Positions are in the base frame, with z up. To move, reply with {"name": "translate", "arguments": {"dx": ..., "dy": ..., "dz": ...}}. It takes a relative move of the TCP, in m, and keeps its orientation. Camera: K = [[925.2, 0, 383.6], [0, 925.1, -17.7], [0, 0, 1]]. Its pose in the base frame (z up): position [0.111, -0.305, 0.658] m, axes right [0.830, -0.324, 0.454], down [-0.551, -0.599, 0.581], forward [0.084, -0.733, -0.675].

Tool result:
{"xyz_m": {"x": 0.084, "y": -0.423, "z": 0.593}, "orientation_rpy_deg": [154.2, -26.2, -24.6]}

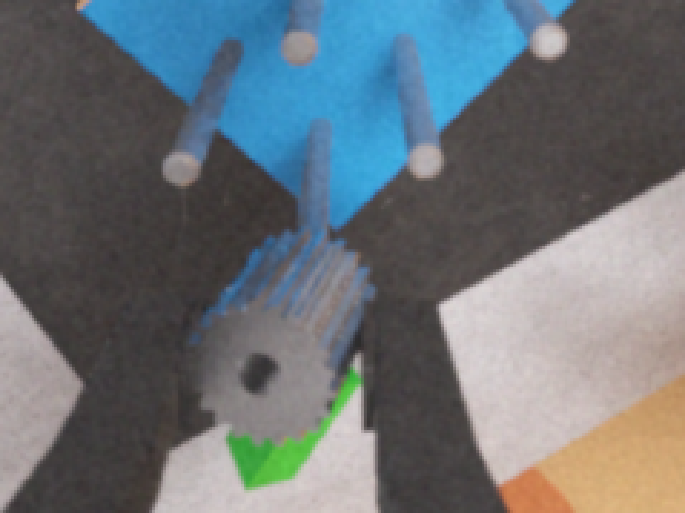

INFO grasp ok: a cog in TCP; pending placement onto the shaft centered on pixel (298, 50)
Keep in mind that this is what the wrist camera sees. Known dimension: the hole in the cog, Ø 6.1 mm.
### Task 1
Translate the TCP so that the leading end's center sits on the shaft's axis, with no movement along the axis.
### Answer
{"name": "translate", "arguments": {"dx": 0.017, "dy": 0.026, "dz": -0.015}}
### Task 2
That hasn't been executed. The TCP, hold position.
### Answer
{"name": "translate", "arguments": {"dx": 0.000, "dy": 0.000, "dz": 0.000}}
